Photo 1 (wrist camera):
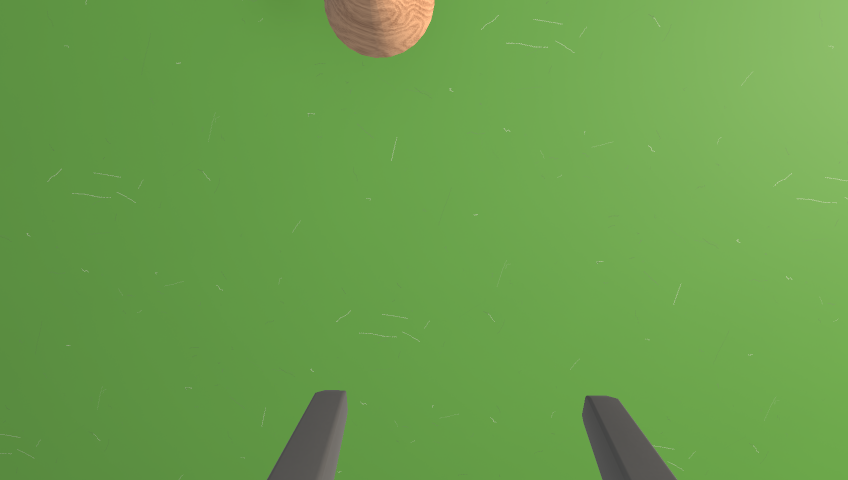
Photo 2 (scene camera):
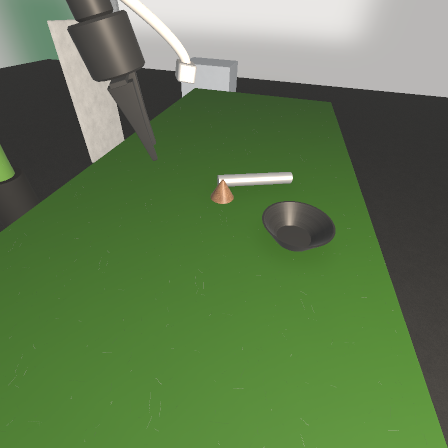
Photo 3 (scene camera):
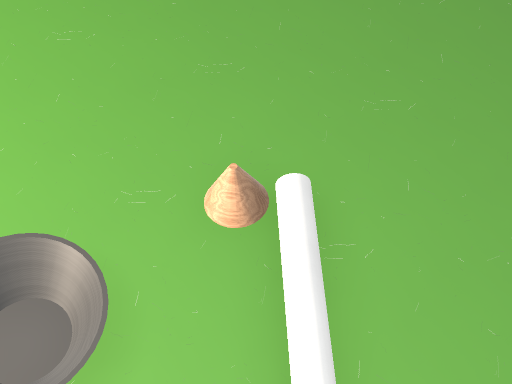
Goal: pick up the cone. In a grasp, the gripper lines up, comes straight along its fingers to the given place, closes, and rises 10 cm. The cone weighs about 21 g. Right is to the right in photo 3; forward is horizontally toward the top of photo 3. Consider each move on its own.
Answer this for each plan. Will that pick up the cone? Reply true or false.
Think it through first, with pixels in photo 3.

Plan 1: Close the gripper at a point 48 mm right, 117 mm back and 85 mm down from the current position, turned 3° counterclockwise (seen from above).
Open fingertips: [193, 159] and [267, 147]
Their height above the table: 48 mm
Way in: clear.
Between the pads: nothing. They close 7 mm short of it.
Answer: false

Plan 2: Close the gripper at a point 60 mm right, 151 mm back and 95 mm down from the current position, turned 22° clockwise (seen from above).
Open fingertips: [210, 189] and [284, 205]
Their height above the table: 38 mm
Way in: clear.
Between the pads: nothing. They close 10 mm to the side of it.
Answer: false
